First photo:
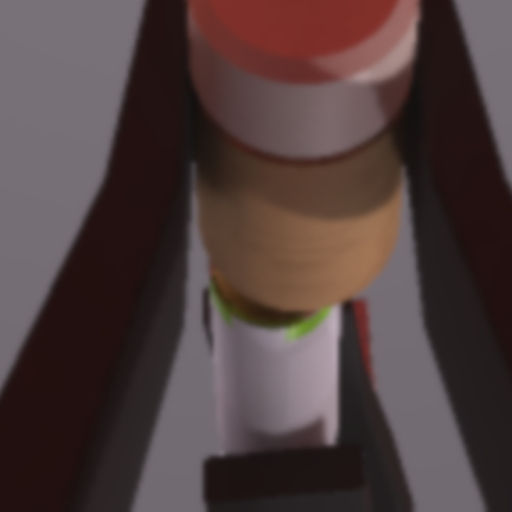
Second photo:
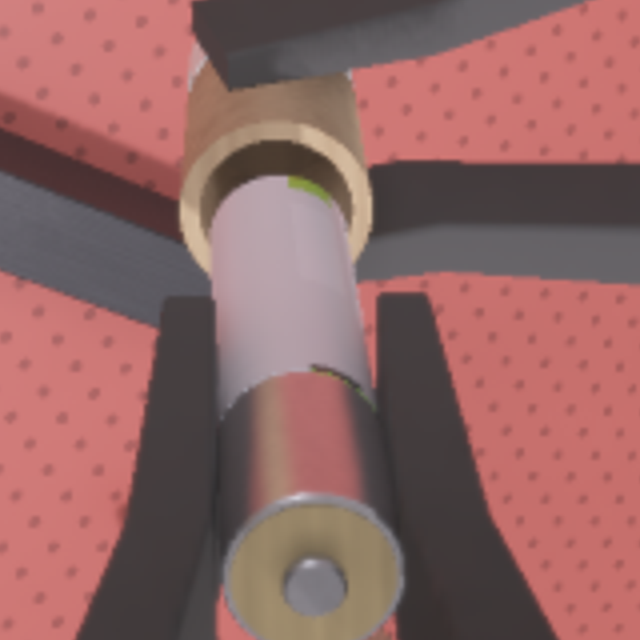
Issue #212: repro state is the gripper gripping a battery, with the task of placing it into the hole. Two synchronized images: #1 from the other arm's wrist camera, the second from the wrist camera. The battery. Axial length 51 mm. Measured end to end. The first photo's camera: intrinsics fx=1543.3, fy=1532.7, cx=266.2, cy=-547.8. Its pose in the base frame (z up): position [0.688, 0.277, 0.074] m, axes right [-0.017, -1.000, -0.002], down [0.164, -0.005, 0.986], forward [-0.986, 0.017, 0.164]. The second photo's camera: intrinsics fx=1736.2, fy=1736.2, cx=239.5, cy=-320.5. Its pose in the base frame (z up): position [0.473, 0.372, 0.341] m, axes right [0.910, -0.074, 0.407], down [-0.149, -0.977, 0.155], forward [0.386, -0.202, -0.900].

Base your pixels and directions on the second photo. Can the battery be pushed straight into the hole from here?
No. Move the battery 2.5 mm to the far side. Then push it straight in.

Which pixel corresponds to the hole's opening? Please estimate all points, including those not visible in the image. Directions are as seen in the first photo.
(298, 209)

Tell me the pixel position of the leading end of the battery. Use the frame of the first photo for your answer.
(274, 261)

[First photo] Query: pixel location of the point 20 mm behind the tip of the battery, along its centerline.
(276, 360)

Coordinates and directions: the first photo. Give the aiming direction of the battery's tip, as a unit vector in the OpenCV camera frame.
[-0.01, -0.85, -0.52]

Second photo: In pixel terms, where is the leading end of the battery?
(278, 236)

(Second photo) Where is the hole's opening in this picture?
(276, 211)

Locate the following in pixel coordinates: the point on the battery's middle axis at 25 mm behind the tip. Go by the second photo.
(293, 381)

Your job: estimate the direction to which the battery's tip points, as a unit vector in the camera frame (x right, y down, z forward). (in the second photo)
[-0.03, -0.21, 0.98]

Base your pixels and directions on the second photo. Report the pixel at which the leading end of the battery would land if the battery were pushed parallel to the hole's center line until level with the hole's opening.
(276, 190)

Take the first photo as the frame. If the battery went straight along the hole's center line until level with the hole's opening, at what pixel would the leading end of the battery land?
(274, 210)

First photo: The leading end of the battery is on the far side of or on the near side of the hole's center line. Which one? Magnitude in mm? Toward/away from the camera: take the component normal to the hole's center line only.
0.2 mm to the near side

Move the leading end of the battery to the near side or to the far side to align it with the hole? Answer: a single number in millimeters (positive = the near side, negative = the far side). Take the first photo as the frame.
-0.2
